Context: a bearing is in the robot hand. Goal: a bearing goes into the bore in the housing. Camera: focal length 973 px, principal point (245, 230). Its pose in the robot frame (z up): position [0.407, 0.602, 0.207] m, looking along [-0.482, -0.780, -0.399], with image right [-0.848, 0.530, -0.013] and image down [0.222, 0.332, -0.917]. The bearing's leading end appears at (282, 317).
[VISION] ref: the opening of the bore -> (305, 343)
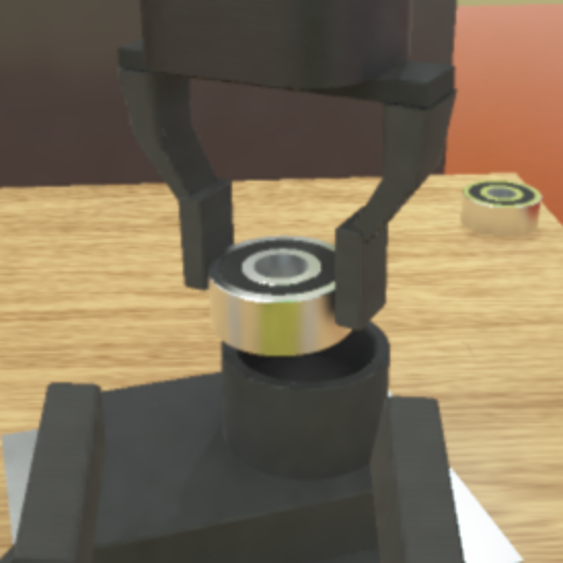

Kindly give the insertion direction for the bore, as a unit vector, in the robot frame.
[0.00, 0.00, -1.00]
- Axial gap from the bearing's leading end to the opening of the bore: 13.2 mm
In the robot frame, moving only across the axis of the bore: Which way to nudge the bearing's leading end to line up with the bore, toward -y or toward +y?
-y
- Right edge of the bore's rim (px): (375, 344)
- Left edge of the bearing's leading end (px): (211, 318)
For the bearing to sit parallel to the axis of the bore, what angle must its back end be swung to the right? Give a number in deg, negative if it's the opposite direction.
1
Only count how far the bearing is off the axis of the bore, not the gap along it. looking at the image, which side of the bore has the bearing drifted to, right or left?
left
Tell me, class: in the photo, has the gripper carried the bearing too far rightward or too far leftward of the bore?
It has carried it too far leftward.
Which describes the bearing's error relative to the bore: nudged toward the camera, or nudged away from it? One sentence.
It's nudged toward the camera.
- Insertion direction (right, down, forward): [0.01, 0.92, 0.40]
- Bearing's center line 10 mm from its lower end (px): (281, 286)
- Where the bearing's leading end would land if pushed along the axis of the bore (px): (282, 357)
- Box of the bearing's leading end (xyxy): [211, 284, 354, 355]
